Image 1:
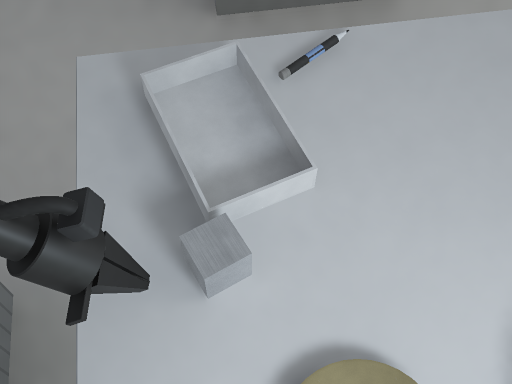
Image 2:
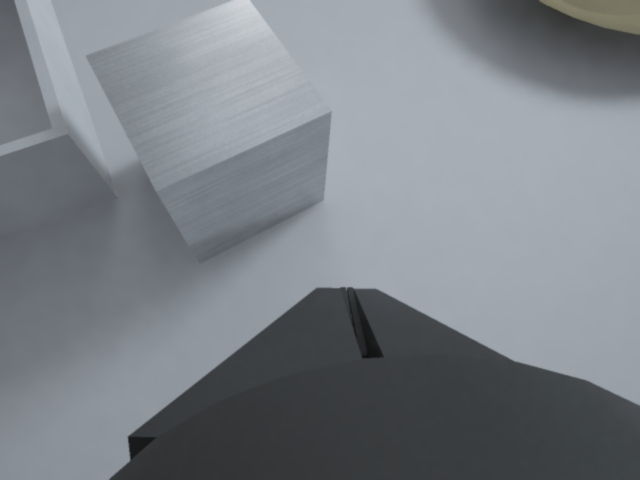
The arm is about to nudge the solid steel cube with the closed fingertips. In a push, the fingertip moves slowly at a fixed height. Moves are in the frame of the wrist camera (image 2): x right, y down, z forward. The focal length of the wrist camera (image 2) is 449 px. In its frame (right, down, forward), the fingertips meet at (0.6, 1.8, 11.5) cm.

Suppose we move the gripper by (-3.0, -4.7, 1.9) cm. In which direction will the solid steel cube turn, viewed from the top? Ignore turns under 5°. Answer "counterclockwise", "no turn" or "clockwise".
no turn

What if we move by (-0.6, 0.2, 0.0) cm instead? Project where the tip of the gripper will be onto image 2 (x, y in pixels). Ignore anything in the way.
(322, 319)
